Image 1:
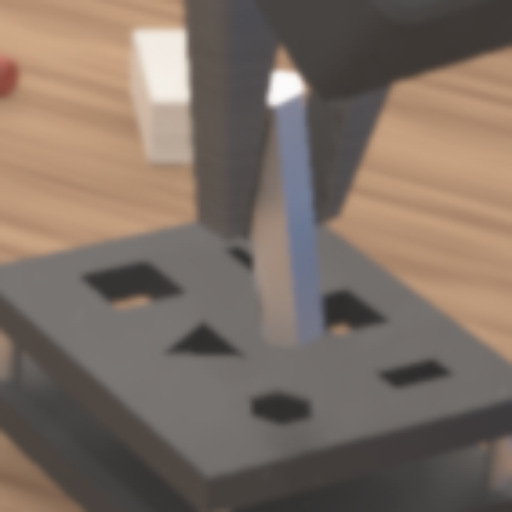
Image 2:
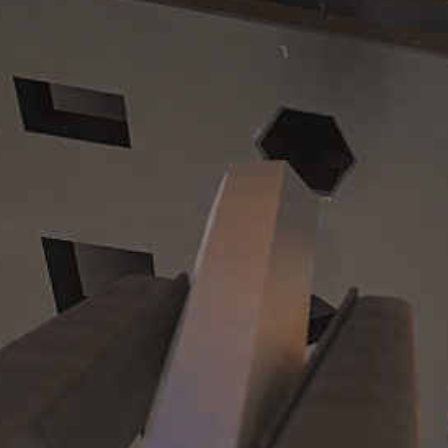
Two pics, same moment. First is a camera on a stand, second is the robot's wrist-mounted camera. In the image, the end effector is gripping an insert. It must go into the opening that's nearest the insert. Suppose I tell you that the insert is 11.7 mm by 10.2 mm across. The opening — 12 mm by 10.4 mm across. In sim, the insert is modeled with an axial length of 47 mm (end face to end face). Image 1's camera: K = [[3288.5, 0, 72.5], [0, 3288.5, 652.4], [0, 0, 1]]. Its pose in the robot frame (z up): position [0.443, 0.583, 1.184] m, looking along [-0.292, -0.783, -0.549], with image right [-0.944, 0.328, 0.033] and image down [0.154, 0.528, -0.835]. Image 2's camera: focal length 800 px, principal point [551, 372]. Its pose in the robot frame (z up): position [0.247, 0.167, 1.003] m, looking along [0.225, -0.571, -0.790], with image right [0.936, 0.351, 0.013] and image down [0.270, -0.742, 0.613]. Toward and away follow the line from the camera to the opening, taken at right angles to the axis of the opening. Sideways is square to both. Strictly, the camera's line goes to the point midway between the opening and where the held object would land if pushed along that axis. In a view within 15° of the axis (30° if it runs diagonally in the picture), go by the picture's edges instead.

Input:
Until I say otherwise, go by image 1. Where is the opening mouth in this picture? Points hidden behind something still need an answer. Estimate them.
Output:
[280, 407]
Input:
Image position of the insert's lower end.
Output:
[292, 330]
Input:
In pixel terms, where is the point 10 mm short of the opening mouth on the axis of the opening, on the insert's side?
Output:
[284, 357]
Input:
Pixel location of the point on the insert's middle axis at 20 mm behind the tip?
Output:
[282, 230]
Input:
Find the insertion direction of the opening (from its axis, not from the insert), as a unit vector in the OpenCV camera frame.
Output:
[-0.03, 0.83, 0.55]
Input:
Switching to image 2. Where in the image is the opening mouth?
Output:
[306, 153]
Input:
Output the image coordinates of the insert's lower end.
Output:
[266, 202]
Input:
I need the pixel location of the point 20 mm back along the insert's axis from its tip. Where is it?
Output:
[247, 303]
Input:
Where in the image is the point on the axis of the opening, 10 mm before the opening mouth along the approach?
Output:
[287, 186]
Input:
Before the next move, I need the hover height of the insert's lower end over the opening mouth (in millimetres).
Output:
15.0
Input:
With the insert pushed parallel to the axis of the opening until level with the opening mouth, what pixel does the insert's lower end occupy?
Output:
[297, 150]
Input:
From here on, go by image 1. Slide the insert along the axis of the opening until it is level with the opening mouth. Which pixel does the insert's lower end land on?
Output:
[286, 406]
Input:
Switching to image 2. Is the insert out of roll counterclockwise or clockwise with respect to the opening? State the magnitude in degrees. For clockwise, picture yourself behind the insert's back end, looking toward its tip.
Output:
8 degrees counterclockwise
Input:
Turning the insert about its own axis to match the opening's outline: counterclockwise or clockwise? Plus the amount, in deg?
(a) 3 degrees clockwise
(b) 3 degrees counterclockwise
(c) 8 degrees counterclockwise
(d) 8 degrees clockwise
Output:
d
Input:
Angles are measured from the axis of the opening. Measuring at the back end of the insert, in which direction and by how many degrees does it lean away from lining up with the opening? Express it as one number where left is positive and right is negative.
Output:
-9°
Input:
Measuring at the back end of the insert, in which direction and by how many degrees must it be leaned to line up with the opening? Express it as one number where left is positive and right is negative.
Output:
+9°
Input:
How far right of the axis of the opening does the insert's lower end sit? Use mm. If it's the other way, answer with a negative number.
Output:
-1.1
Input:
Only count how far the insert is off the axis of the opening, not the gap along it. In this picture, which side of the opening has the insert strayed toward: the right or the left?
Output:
It has strayed toward the left.
